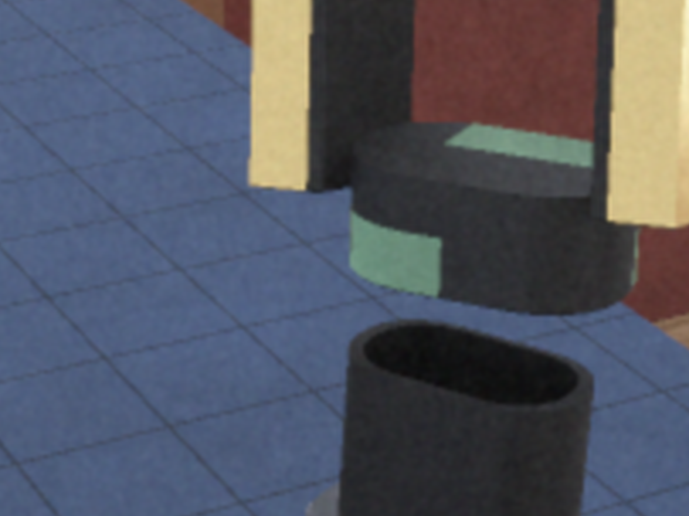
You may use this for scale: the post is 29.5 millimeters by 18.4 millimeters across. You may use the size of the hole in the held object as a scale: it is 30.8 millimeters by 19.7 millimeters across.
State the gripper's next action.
Swing the held object's back end 2° right, pivoting on its leading end. Turn it 6° clockwise, as seen from its back end. Shift the held object 0.0014 m left and 0.0013 m toward the camera. Then guide it straight on.
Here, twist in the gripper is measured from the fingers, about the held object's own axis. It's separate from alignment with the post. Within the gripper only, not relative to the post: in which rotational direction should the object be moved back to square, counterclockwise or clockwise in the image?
Clockwise
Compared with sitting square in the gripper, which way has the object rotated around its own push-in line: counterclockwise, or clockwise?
It has rotated counterclockwise, by 5 degrees.
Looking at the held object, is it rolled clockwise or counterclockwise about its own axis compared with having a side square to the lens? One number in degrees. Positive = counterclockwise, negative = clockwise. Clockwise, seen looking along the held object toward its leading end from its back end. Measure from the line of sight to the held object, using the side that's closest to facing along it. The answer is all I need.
-20
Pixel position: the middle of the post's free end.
(470, 363)
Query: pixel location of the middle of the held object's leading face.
(490, 271)
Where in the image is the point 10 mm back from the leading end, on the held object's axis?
(494, 189)
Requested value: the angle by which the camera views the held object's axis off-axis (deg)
69°
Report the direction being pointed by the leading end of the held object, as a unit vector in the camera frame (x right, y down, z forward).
[-0.02, 0.95, 0.32]
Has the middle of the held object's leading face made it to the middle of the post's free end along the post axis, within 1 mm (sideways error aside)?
no
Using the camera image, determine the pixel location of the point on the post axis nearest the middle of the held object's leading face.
(477, 274)
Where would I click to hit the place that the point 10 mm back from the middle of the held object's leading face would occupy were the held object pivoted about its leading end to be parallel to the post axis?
(497, 190)
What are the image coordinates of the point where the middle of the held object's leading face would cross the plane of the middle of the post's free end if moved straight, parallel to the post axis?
(482, 360)
